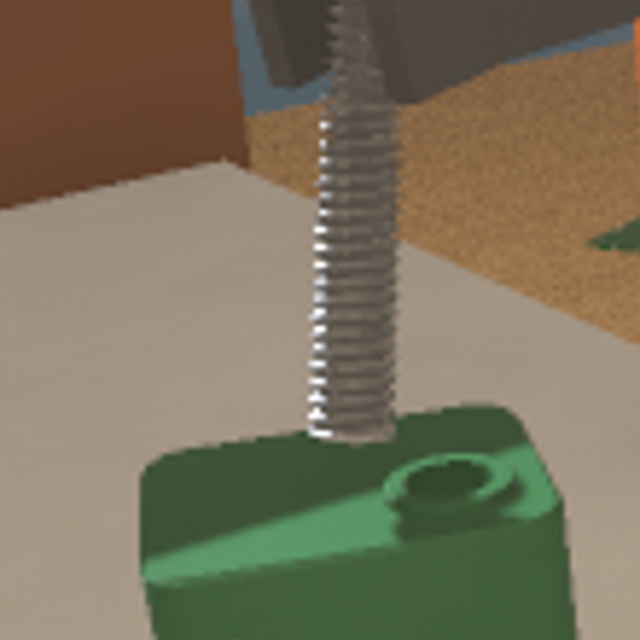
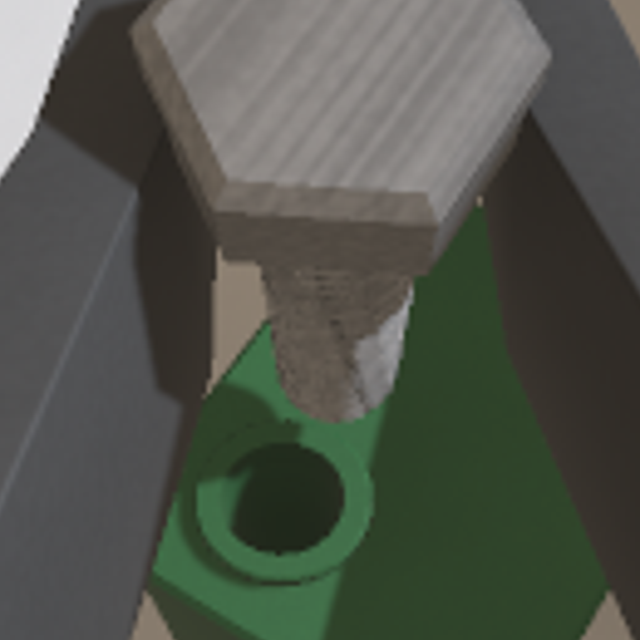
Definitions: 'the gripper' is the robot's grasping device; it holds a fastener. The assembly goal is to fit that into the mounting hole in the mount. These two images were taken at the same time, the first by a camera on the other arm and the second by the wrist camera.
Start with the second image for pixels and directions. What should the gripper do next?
Swing the fastener's top 12° further from the camera, pivoting on its tip. Move the fastener 6.8 mm to the left and 10.3 mm nearer to the camera. Then guide it straight in.
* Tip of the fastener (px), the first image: (352, 434)
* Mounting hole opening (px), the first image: (448, 478)
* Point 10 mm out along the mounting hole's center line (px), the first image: (440, 410)
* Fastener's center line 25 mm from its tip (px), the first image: (357, 248)
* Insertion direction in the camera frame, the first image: [0.06, 0.94, 0.34]
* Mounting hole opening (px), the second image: (282, 497)
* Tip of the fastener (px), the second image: (336, 367)
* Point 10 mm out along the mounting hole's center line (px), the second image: (276, 464)
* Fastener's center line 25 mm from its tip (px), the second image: (337, 304)
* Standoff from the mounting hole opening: 9.0 mm
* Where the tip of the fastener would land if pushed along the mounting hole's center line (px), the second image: (338, 402)
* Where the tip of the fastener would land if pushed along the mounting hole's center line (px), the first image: (361, 496)
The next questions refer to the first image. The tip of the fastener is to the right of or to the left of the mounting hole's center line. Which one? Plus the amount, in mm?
12.2 mm left
